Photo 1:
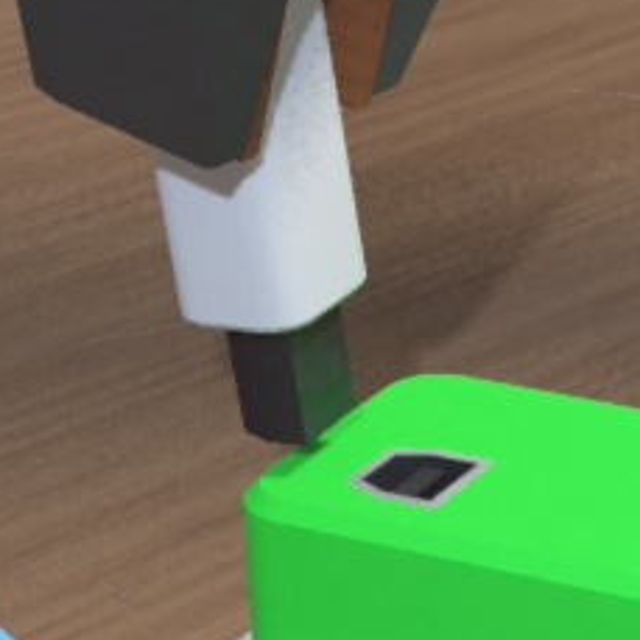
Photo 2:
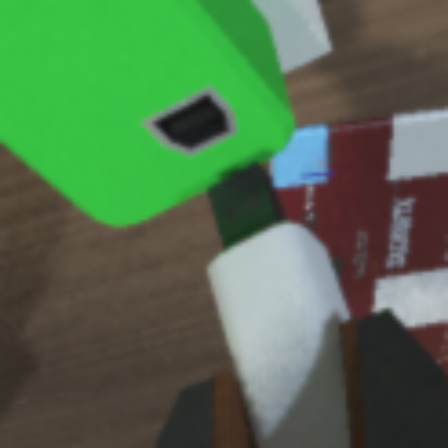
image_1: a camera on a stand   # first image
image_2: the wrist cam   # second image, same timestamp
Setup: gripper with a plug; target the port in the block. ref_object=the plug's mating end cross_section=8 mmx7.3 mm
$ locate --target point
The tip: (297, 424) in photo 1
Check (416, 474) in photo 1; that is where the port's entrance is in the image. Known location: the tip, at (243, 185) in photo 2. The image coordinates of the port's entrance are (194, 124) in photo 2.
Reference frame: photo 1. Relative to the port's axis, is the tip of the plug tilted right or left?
right
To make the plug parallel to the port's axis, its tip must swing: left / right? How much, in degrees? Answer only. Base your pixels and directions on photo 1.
6 deg left
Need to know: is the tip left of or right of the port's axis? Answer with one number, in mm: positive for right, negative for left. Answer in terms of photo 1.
-10.0
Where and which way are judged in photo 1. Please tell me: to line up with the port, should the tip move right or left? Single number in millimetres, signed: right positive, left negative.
+10.0
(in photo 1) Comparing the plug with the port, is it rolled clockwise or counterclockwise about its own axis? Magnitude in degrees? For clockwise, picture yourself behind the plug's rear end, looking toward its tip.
0 deg
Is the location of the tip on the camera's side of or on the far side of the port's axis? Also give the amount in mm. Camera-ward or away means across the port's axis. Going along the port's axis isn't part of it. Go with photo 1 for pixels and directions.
6.2 mm to the far side
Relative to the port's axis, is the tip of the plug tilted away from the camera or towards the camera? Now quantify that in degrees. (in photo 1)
1 deg away
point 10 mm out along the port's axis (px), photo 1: (412, 368)
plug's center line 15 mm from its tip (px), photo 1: (270, 267)
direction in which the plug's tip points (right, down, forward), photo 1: [0.08, 0.92, 0.38]
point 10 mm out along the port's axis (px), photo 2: (205, 184)
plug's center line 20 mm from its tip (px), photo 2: (283, 310)
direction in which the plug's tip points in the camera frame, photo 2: [-0.24, -0.82, 0.51]
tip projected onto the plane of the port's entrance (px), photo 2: (240, 170)
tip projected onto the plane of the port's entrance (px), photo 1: (299, 452)
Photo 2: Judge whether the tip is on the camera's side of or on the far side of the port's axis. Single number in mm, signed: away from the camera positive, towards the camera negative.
+10.7
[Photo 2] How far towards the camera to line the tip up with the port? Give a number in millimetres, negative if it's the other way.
+10.7
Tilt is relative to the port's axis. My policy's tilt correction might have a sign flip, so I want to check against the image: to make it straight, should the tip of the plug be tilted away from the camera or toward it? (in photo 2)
The tip should be tilted away from the camera.
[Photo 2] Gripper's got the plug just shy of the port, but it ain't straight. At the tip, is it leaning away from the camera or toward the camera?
Toward
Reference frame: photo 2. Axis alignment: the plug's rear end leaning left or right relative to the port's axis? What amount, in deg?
5 deg right
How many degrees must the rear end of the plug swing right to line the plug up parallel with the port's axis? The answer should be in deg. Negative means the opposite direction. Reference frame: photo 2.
-5
